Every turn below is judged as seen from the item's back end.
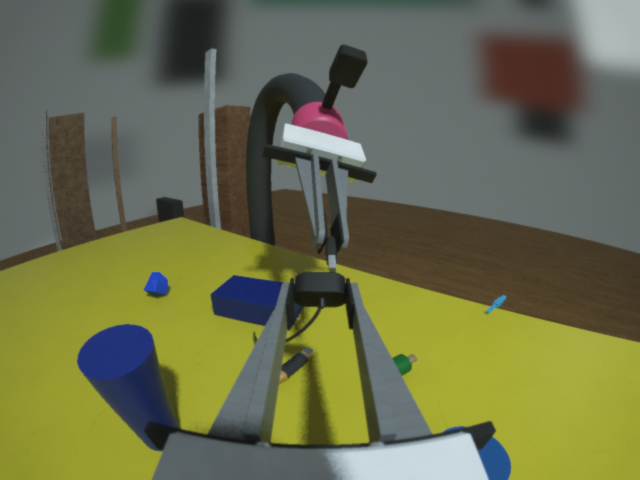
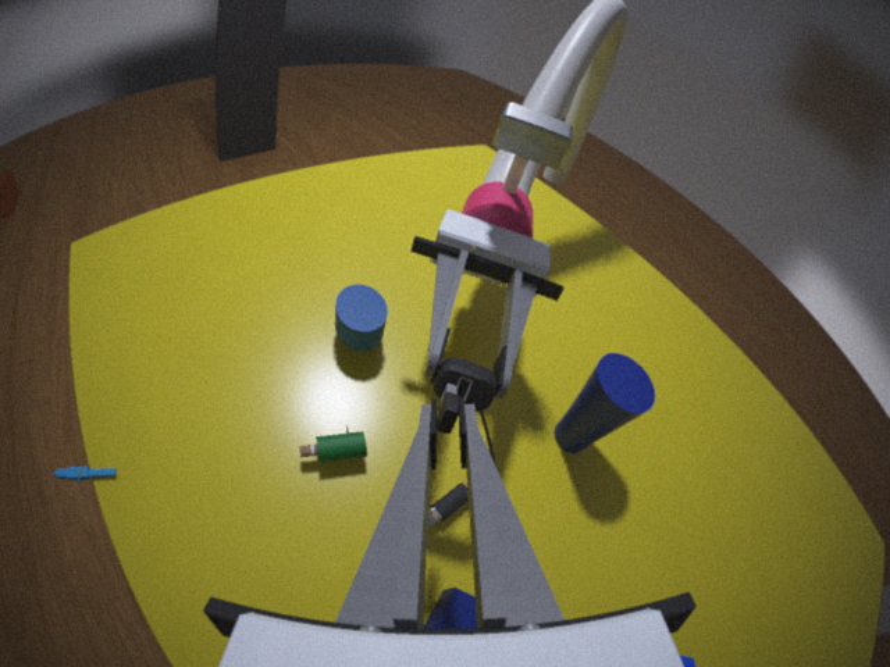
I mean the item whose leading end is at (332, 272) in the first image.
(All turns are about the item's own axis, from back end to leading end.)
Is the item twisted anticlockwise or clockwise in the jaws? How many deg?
20 degrees clockwise
